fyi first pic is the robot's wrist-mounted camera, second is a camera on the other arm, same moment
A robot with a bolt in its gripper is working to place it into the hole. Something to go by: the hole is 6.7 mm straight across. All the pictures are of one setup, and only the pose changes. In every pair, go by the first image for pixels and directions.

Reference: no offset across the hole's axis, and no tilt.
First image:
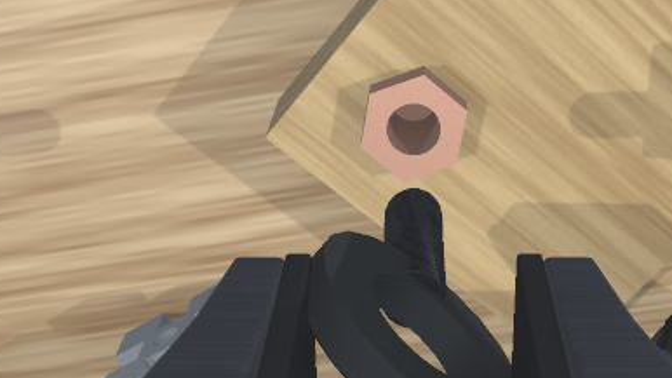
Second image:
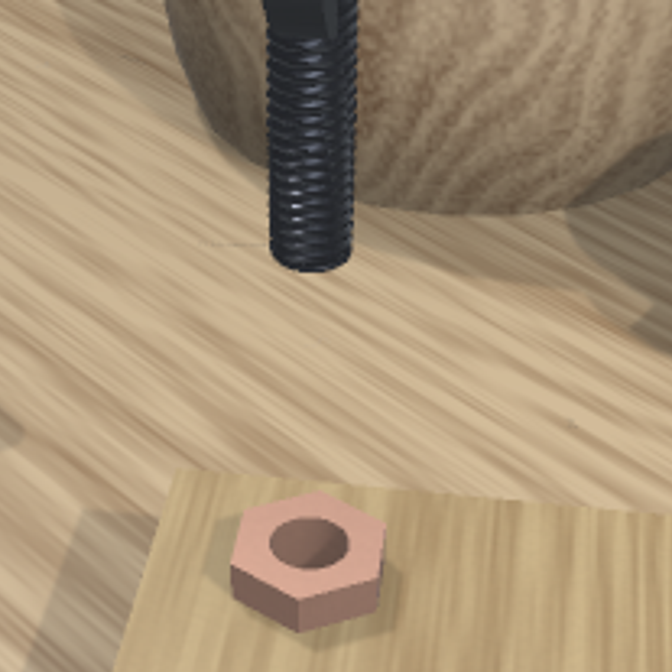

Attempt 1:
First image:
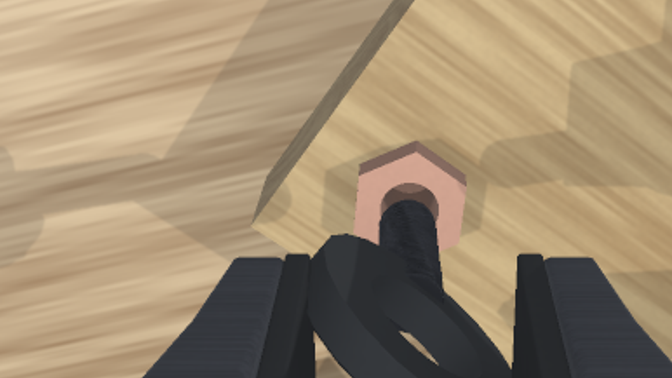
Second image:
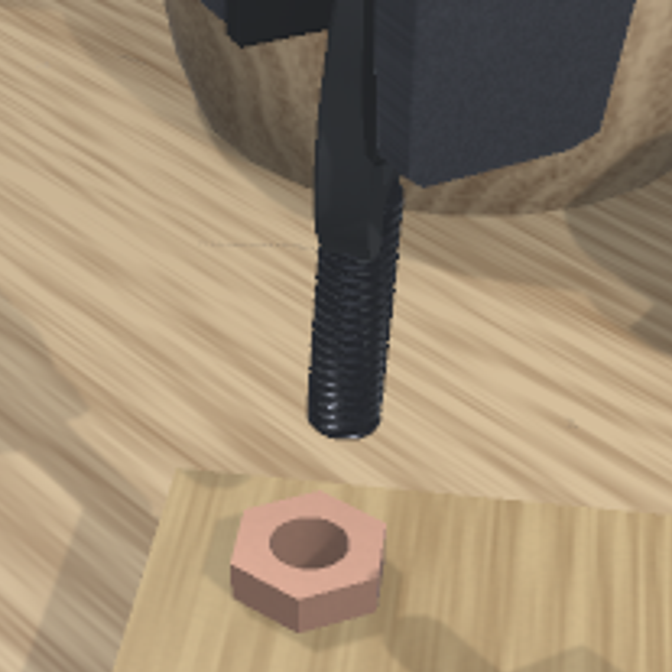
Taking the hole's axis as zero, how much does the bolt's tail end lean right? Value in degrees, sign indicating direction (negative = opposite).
1
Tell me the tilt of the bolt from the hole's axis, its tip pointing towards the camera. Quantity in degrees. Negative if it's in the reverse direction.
-3
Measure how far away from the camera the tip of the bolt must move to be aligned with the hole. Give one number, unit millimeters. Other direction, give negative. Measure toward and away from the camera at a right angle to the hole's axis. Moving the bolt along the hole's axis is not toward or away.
3.1
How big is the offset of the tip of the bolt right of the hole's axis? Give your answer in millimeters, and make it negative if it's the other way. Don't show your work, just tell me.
-0.2
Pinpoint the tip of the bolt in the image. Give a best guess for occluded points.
(407,225)
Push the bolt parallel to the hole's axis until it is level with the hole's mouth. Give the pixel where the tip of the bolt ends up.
(408,185)
